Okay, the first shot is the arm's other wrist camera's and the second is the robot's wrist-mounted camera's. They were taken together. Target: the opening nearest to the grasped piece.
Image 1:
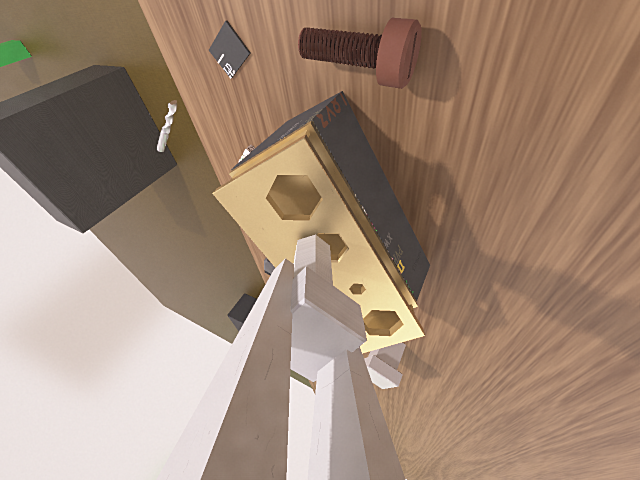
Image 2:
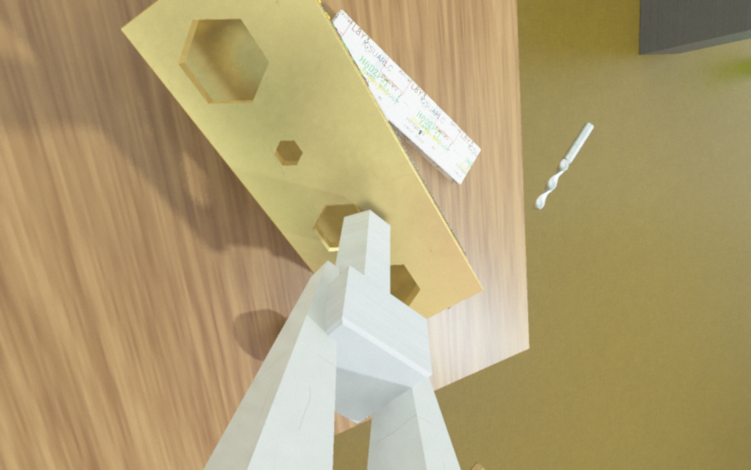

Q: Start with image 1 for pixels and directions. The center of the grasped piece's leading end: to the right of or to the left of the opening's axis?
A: left

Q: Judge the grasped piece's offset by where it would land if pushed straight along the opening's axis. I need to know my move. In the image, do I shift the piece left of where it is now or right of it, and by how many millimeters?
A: Right of it, 10 mm

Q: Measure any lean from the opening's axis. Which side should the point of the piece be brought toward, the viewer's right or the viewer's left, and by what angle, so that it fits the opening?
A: The viewer's right, 4°

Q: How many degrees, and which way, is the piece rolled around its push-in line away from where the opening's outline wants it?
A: 18° counterclockwise.

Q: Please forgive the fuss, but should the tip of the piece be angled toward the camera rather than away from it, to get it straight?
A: Yes

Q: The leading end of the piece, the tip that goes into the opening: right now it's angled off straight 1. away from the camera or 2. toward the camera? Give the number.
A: 1

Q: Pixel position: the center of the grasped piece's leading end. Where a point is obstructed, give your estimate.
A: [312, 251]

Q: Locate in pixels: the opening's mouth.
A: [328, 248]

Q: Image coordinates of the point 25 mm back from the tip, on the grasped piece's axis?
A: [311, 273]

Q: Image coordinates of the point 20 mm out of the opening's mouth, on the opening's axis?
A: [326, 269]

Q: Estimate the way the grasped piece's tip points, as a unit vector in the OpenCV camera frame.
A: [-0.01, -0.46, 0.89]

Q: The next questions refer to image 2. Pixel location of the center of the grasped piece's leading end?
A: [364, 232]

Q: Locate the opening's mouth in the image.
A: [341, 228]

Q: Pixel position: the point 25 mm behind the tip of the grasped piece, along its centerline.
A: [361, 268]

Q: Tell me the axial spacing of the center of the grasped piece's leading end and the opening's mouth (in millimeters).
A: 4 mm

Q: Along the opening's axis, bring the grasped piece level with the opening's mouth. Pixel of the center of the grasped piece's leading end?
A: [364, 228]

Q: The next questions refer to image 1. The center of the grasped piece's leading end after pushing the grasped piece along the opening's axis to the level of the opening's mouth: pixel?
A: [312, 246]

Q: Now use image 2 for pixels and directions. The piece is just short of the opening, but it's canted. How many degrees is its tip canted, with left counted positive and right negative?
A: -5°

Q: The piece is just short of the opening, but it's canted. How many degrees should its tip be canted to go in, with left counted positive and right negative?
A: +5°

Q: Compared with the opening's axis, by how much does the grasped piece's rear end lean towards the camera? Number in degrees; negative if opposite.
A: -7
